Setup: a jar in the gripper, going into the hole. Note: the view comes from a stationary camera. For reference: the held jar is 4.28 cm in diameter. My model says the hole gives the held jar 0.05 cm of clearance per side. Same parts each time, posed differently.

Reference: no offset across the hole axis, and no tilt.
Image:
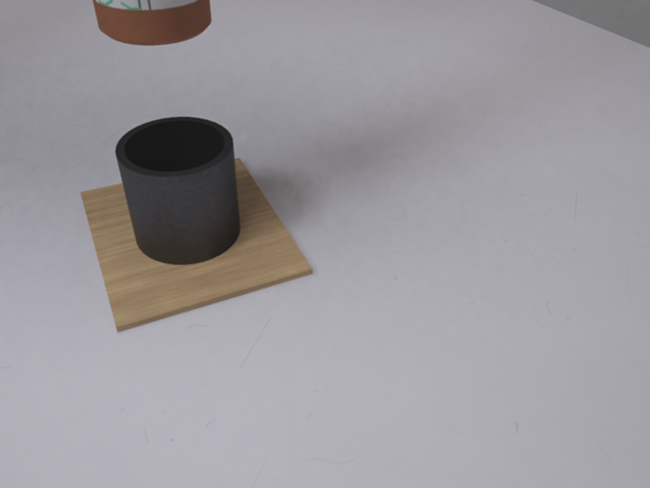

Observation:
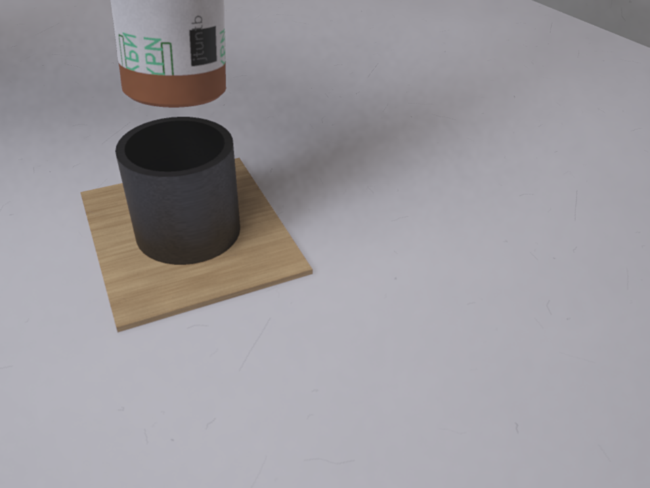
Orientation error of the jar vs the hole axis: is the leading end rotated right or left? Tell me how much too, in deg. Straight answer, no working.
4° left
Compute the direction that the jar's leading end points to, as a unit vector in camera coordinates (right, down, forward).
[-0.06, 0.84, 0.54]

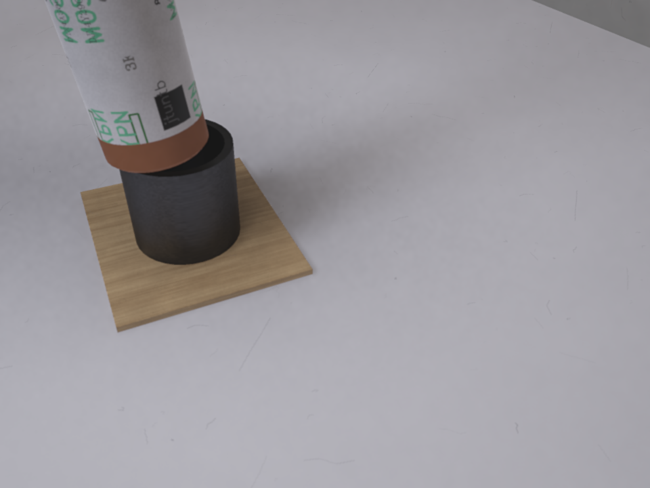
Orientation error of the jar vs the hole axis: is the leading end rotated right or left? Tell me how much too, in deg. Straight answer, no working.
7° right
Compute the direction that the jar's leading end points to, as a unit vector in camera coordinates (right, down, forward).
[0.10, 0.78, 0.62]

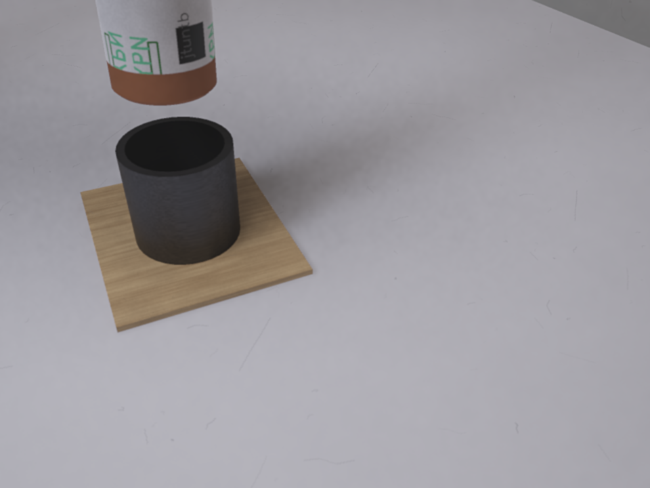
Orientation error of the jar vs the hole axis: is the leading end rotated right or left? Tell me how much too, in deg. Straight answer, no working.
2° left
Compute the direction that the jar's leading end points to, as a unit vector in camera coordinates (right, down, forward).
[-0.04, 0.79, 0.61]

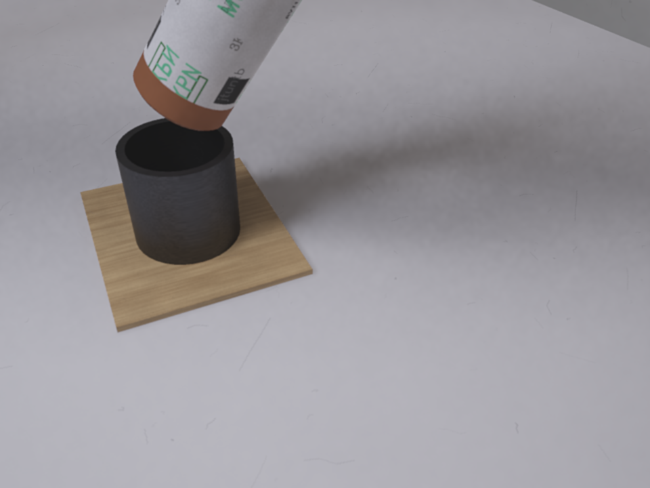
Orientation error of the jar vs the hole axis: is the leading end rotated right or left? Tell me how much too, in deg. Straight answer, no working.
31° left
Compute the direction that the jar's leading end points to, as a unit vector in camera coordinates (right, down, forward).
[-0.56, 0.63, 0.53]

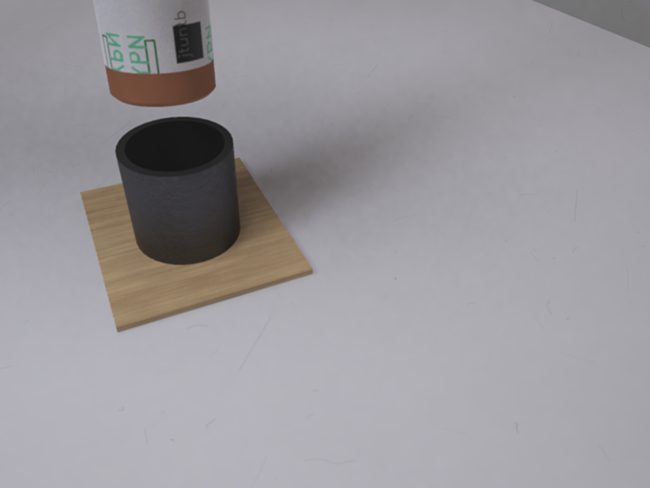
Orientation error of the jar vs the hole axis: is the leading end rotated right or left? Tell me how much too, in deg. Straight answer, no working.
1° left
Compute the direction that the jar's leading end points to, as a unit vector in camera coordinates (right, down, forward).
[-0.01, 0.85, 0.52]

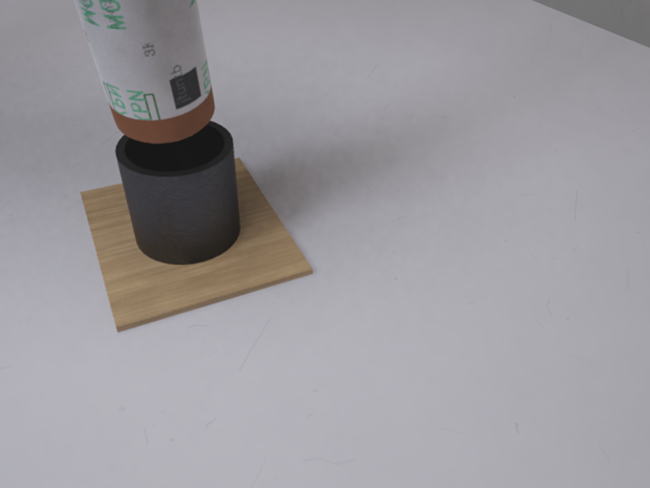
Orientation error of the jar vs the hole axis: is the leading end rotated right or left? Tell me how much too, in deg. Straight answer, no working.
4° right
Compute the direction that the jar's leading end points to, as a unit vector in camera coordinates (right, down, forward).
[0.00, 0.65, 0.76]

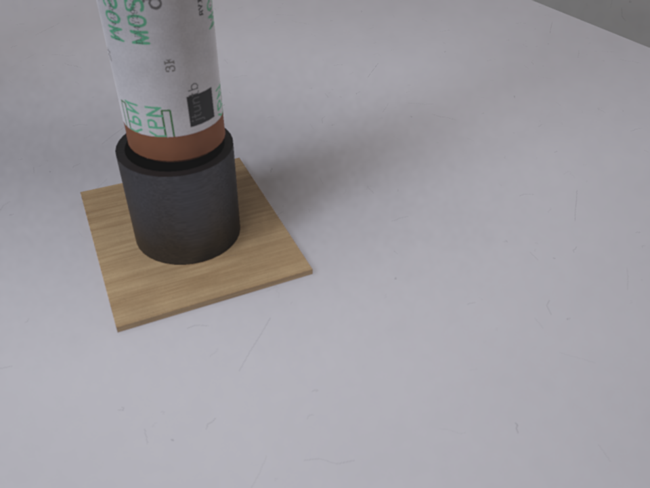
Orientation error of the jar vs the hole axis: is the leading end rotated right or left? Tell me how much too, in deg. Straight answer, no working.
0°
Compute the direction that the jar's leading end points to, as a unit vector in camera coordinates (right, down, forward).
[-0.02, 0.75, 0.66]
